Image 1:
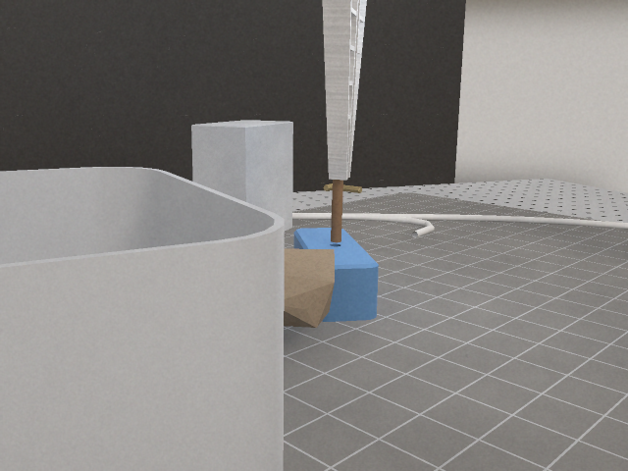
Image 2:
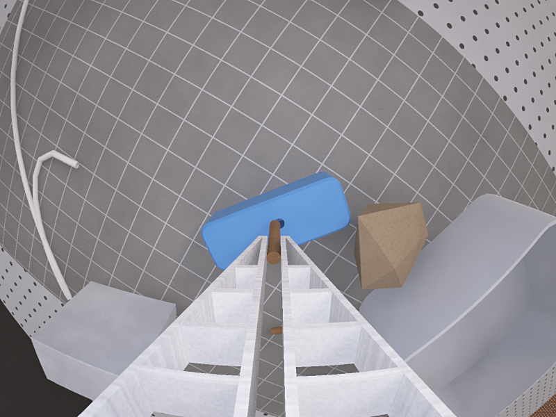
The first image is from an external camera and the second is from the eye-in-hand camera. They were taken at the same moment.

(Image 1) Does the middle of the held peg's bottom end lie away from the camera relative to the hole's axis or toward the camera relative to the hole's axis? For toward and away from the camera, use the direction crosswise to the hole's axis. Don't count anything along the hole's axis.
away
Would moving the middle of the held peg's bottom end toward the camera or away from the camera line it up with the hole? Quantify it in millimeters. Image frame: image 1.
2.3 mm toward
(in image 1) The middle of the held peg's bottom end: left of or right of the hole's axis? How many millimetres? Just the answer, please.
0.2 mm right
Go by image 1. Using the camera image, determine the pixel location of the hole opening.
(335, 245)
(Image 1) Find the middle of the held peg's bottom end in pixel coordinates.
(335, 241)
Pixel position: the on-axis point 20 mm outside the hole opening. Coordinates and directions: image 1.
(336, 205)
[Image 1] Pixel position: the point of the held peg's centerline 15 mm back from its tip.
(336, 211)
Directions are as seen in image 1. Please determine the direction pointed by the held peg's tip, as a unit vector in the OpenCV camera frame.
[-0.03, 0.98, 0.22]
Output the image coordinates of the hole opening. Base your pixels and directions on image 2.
(279, 223)
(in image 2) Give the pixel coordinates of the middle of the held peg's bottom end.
(274, 224)
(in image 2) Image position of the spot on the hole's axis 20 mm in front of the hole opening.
(279, 237)
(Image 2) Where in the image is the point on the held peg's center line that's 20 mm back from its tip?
(274, 238)
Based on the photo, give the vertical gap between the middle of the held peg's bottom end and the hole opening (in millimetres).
1.4
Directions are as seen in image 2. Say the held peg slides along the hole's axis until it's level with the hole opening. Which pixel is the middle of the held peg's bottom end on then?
(274, 223)
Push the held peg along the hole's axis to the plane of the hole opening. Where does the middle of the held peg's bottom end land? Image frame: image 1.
(335, 244)
